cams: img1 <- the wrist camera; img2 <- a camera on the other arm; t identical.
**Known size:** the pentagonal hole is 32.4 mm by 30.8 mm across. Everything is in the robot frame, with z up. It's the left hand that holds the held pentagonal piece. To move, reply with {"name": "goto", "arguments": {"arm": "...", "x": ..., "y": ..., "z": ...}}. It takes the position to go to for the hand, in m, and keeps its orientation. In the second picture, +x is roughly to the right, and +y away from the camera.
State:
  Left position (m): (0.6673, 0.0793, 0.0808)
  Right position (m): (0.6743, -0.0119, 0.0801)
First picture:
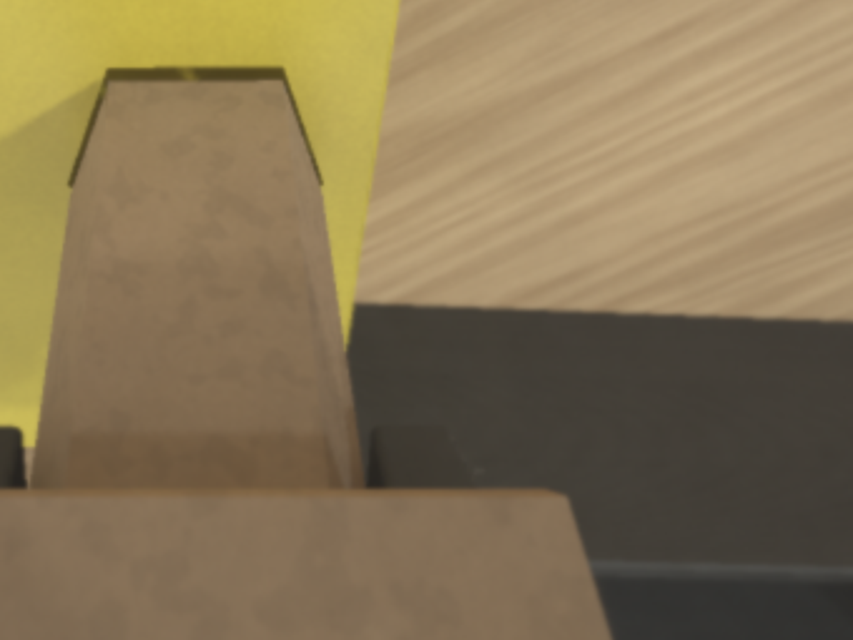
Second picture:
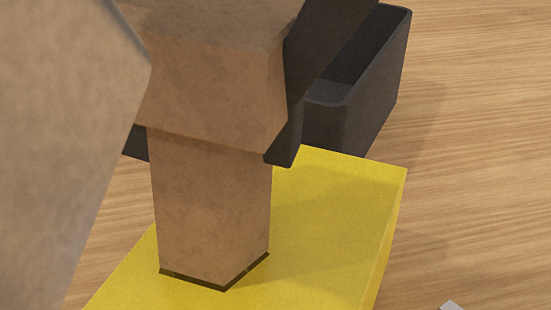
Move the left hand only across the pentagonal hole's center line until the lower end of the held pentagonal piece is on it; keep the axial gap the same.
{"name": "goto", "arguments": {"arm": "left", "x": 0.6673, "y": 0.0791, "z": 0.0808}}
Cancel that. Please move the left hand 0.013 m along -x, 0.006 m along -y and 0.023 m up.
{"name": "goto", "arguments": {"arm": "left", "x": 0.6543, "y": 0.0733, "z": 0.1038}}
